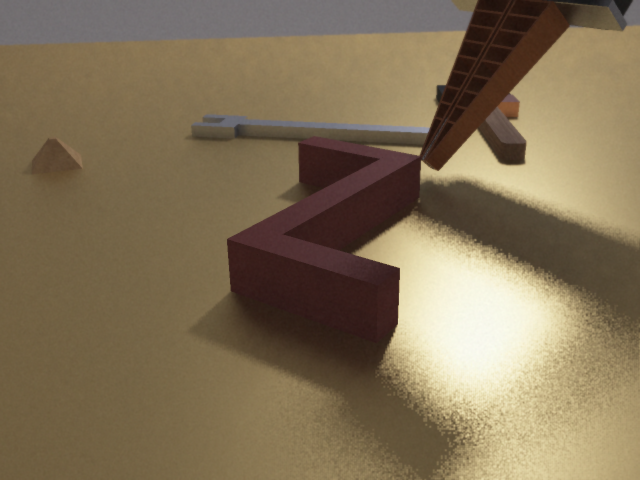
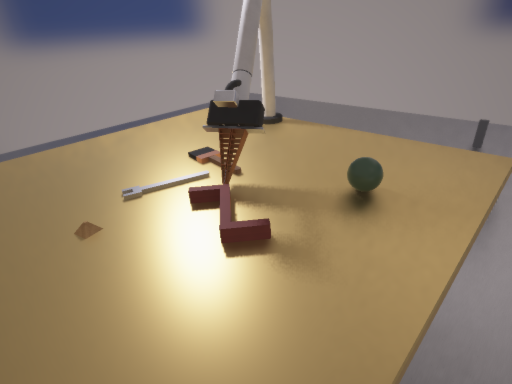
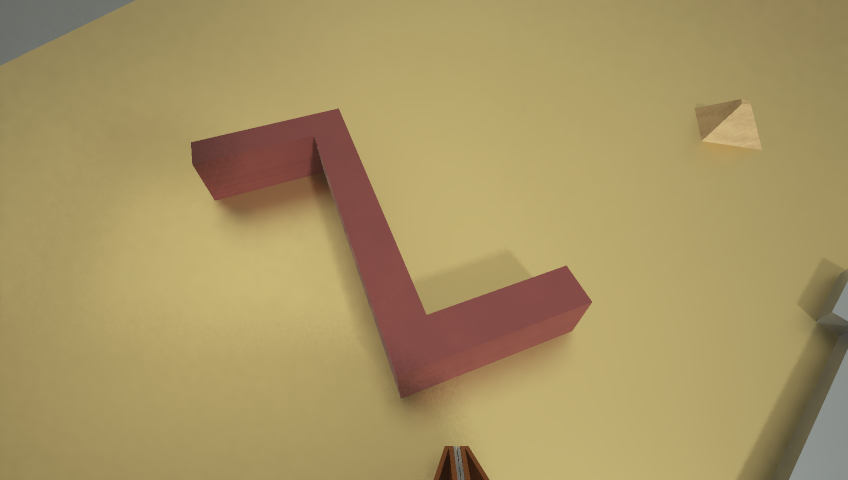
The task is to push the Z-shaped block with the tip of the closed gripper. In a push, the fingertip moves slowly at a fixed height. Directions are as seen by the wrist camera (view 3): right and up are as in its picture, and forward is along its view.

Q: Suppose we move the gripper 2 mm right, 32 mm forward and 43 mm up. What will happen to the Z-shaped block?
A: It slides, and turns counterclockwise by about 5° (seen from above).

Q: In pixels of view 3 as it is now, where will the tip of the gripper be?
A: [456, 320]
